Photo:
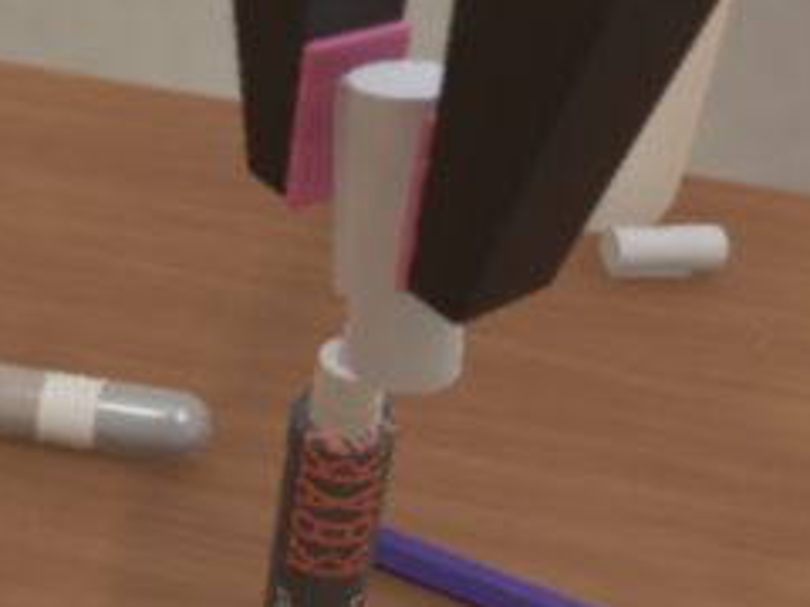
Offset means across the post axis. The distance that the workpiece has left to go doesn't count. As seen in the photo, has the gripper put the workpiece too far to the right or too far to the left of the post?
It has put it too far to the right.
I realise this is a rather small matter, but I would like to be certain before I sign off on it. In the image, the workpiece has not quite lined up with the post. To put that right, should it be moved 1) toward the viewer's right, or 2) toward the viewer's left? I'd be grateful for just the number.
2
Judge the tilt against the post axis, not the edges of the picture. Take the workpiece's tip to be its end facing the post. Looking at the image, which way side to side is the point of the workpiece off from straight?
Right
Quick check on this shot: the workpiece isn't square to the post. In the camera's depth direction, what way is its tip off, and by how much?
Toward the camera, 7°
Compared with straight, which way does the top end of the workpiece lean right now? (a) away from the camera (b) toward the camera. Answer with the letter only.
a
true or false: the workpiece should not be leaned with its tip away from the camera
false
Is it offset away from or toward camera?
Toward
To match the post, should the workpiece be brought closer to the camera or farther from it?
Farther
